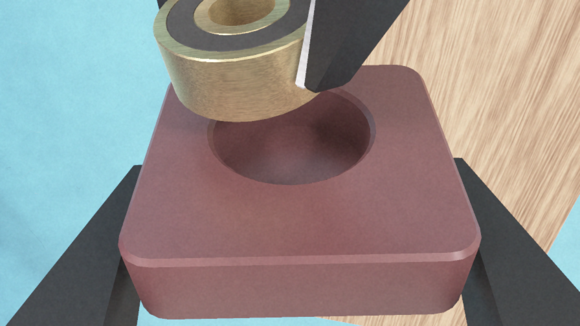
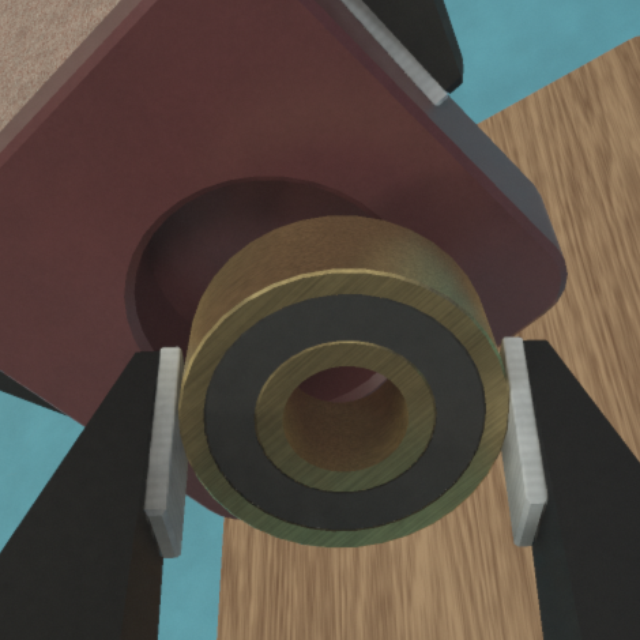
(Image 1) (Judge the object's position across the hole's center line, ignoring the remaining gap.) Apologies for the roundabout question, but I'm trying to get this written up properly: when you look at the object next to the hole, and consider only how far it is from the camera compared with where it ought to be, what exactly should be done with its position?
Move it closer to the camera
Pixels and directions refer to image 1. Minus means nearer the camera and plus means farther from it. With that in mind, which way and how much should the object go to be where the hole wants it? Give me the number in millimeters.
-5.0 mm
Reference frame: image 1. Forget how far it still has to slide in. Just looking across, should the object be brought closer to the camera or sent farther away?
closer
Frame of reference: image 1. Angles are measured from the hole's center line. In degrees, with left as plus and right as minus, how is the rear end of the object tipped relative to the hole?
+6°
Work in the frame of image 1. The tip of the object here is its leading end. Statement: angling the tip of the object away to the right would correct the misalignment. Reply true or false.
false
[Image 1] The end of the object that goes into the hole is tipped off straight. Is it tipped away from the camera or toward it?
away
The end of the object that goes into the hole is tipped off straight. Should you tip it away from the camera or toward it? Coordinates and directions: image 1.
toward
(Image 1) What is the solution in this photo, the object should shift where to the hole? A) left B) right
B
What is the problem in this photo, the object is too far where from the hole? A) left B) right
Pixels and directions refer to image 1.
A
